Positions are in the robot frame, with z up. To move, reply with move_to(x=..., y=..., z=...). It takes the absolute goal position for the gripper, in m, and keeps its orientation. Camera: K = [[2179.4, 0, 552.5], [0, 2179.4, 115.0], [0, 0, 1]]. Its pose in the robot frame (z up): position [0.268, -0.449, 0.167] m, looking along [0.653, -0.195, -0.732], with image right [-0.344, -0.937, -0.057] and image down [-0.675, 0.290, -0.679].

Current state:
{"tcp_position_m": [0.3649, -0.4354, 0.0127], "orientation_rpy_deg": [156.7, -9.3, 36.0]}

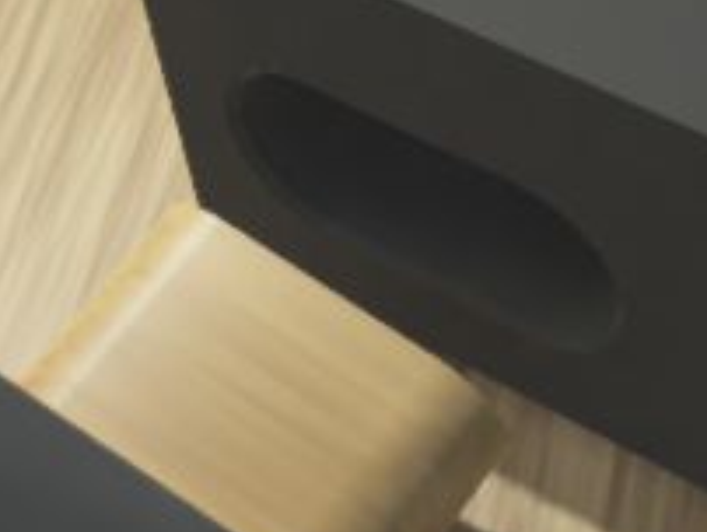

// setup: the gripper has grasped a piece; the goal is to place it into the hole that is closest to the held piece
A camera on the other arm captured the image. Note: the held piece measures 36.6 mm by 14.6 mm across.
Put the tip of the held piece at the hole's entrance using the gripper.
move_to(x=0.3720, y=-0.4451, z=0.0156)

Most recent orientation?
[156.7, -9.3, 36.0]
